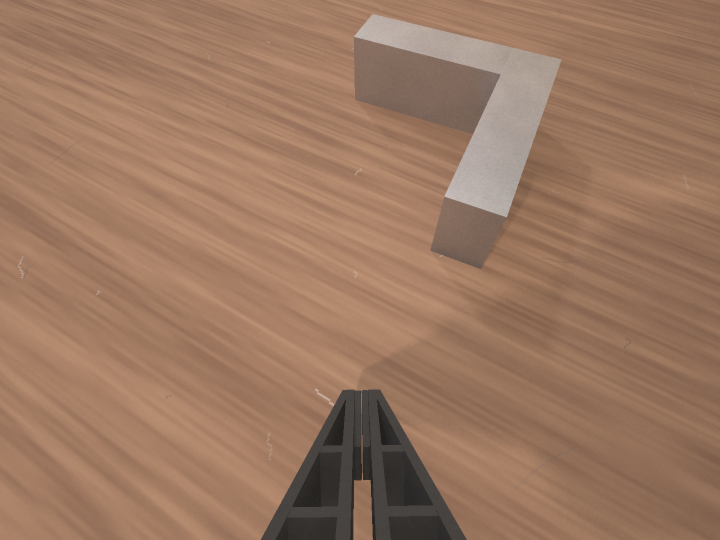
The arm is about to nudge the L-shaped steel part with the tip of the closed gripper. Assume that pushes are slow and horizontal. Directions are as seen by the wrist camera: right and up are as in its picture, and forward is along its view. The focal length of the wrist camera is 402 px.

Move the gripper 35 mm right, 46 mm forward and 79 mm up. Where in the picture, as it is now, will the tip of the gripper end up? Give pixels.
[451, 161]

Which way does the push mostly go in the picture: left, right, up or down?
up

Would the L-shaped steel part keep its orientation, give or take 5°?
Yes.

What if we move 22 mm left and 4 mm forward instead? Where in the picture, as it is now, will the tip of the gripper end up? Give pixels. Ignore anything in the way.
[281, 399]
